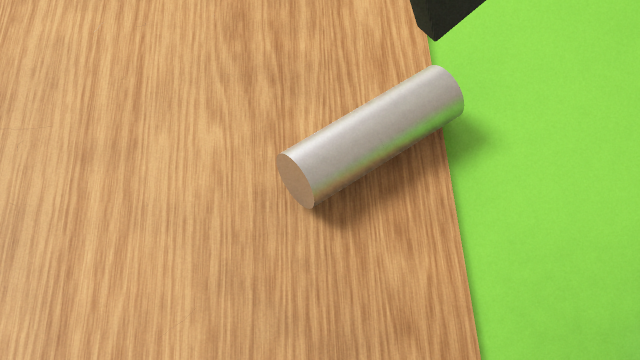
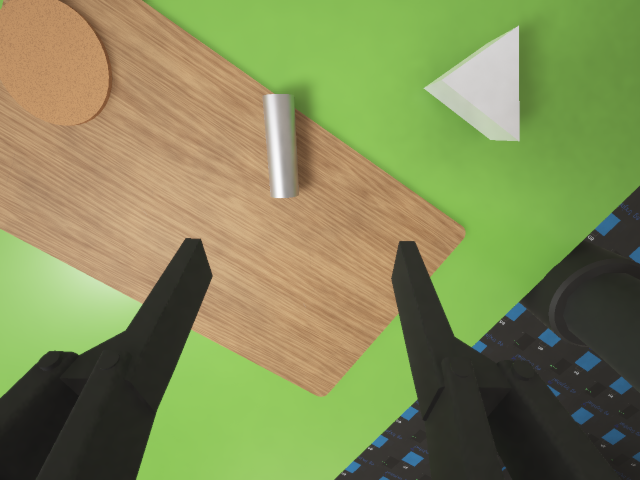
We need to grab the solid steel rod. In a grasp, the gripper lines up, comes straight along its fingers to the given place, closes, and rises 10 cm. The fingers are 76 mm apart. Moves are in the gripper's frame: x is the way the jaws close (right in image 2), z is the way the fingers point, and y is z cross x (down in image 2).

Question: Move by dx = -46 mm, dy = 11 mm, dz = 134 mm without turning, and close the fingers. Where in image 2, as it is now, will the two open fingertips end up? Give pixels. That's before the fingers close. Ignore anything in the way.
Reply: (204, 150) and (303, 151)

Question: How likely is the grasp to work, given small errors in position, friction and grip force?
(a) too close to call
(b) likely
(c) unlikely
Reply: a
